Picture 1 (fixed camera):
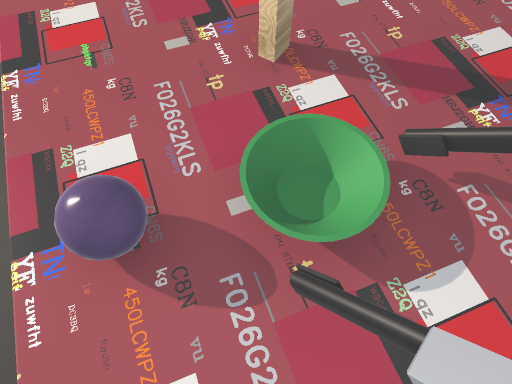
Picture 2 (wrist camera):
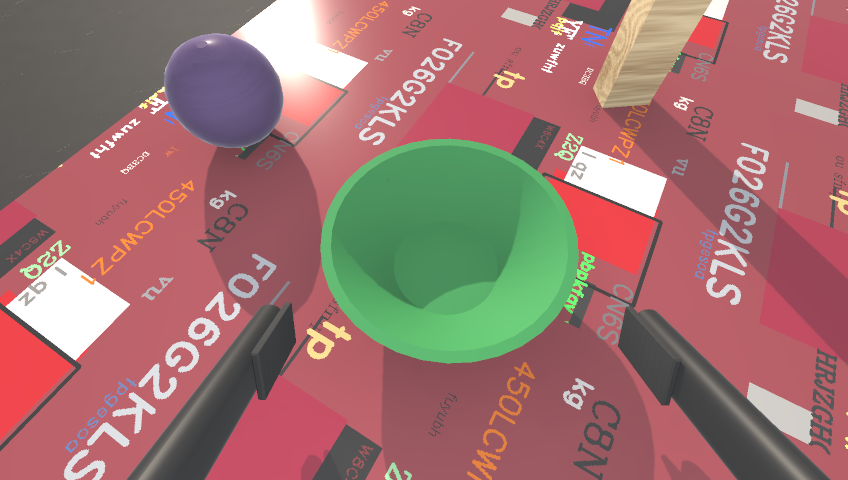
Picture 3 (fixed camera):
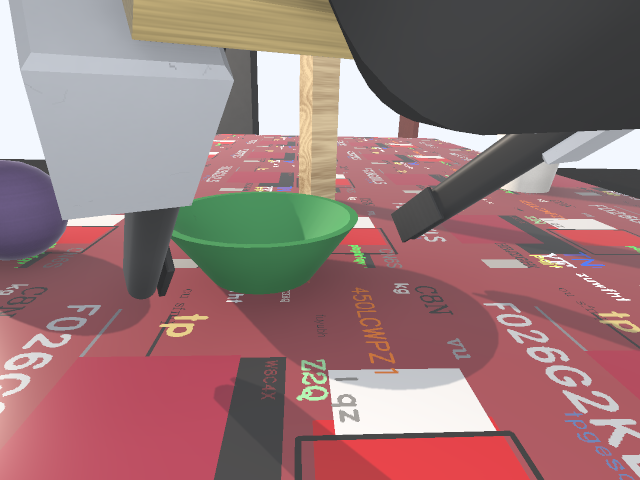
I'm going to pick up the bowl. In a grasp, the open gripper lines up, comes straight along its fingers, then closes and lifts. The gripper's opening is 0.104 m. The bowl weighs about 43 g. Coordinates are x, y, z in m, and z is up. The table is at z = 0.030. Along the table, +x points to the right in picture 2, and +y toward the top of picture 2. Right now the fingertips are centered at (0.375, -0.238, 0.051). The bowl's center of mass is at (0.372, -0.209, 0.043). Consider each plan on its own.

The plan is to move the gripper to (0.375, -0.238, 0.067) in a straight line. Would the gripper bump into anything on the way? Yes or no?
No

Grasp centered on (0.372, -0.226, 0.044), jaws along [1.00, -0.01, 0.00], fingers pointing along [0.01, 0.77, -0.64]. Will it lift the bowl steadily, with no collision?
No.

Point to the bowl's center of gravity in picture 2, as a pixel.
(446, 255)

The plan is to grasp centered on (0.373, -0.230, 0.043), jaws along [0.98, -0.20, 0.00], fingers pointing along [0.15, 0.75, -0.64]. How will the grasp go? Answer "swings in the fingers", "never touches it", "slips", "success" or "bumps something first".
slips

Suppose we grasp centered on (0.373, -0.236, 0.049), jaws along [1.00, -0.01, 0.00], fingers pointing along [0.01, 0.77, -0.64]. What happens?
It slips out as the fingers close.

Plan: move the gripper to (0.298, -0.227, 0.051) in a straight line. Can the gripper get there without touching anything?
No

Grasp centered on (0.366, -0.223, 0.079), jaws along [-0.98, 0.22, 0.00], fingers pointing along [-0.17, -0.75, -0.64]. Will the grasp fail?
Yes.

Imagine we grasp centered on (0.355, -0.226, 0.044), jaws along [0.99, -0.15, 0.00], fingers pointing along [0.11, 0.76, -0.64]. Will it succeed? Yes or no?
No

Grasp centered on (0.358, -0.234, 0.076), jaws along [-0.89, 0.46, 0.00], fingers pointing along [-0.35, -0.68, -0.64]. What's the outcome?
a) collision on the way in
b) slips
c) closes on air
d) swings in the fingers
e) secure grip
c

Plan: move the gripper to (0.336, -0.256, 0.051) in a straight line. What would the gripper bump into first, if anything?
Nothing
